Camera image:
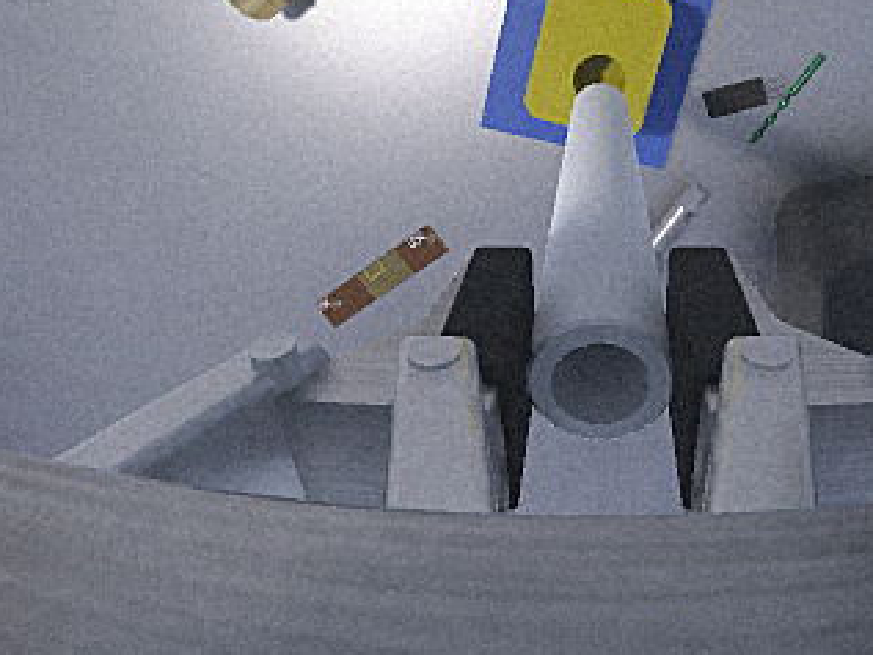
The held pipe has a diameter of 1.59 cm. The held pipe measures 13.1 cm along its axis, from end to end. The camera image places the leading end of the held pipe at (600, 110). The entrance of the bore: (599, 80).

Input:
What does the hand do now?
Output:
It's lined up and straight, so push it straight in.
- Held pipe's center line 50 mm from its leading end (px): (600, 160)
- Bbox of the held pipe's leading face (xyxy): [572, 83, 627, 136]
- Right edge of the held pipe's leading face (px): (628, 110)
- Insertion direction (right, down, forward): [0.00, -0.44, 0.90]
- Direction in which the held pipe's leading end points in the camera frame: [0.00, -0.44, 0.90]
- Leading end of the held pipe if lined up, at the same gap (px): (599, 112)
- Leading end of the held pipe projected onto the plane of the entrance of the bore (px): (600, 79)
